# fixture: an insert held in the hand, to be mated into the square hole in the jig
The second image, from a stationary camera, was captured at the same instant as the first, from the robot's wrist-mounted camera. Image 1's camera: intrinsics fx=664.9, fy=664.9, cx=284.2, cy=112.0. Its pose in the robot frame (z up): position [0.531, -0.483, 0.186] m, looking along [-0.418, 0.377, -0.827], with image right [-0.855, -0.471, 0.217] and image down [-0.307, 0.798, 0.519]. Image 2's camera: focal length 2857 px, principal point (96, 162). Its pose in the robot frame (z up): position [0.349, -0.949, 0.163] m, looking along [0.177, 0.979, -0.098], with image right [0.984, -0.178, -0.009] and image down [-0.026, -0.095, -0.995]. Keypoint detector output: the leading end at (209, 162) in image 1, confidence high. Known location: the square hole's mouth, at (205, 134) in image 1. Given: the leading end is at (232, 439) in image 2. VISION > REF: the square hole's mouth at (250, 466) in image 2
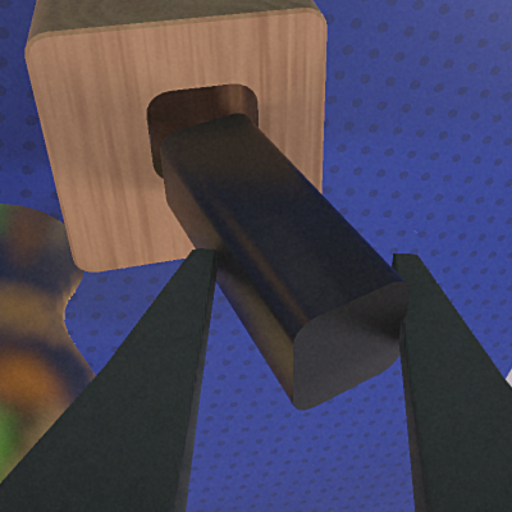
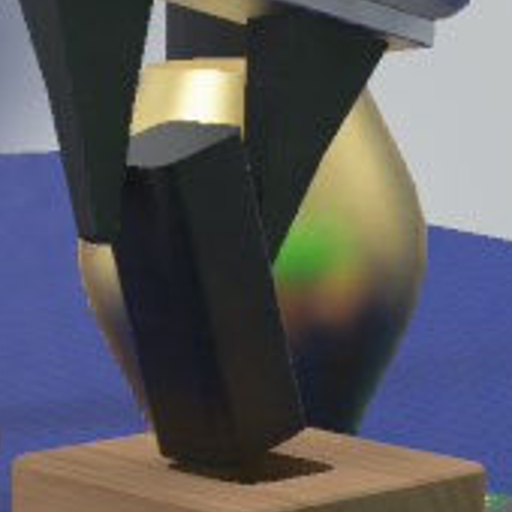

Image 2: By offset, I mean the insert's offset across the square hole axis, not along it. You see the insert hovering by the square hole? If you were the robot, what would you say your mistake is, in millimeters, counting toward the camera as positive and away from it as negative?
-3.7 mm
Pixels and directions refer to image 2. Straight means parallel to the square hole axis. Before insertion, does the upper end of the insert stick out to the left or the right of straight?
left
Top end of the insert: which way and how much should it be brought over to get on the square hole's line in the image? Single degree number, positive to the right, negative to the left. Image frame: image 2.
12°
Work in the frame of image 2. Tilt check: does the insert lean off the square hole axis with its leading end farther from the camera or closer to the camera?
farther
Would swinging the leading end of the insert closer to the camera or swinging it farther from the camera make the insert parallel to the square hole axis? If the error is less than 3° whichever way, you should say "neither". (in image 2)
closer
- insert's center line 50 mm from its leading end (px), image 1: (313, 298)
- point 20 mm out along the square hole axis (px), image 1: (215, 183)
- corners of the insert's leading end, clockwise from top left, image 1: (157, 135), (250, 108), (253, 185), (168, 215)
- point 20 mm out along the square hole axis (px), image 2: (249, 366)
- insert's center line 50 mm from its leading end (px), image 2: (179, 205)
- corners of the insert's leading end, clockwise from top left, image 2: (150, 454), (235, 407), (315, 424), (230, 473)
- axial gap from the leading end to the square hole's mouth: 4.8 mm
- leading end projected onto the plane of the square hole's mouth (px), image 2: (232, 462)
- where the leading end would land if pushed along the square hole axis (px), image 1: (206, 151)
